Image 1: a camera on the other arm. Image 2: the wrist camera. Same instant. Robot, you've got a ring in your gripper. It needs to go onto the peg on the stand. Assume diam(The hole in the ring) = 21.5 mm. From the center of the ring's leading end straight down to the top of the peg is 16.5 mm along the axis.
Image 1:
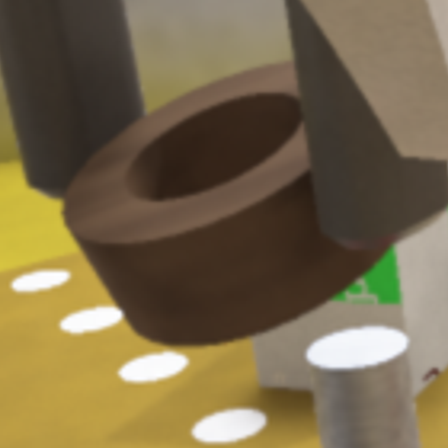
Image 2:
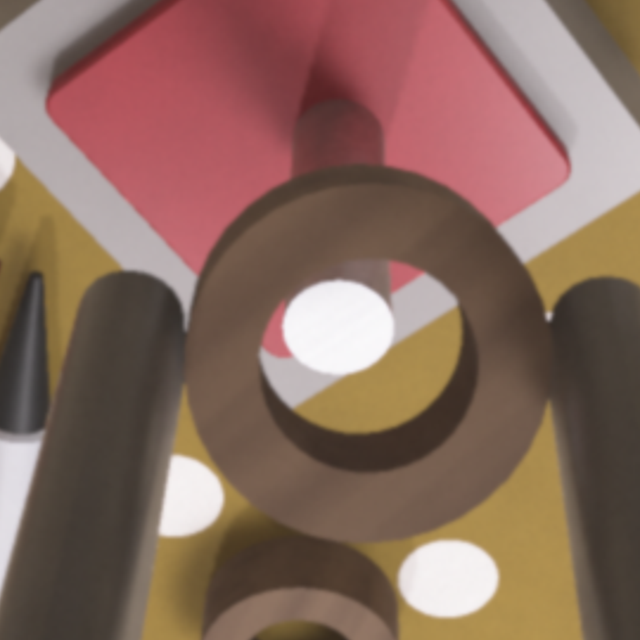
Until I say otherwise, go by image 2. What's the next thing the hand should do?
Swing the ring's tail end 3 degrees left and 20 degrees away from the camera, pivoting on its leading end. Move the ring 9.8 mm away from the camera. Then slide it straight on.
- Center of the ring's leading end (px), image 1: (270, 246)
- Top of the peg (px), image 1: (357, 347)
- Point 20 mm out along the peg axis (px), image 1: (336, 196)
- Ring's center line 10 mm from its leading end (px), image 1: (233, 177)
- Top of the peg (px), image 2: (338, 327)
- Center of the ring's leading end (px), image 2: (359, 334)
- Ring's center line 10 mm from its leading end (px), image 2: (366, 356)
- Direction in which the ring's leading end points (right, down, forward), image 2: [-0.04, -0.23, 0.97]
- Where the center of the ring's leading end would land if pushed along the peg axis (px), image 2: (358, 254)
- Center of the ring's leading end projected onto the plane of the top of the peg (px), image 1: (290, 374)
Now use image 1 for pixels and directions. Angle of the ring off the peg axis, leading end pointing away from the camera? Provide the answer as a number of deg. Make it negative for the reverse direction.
12
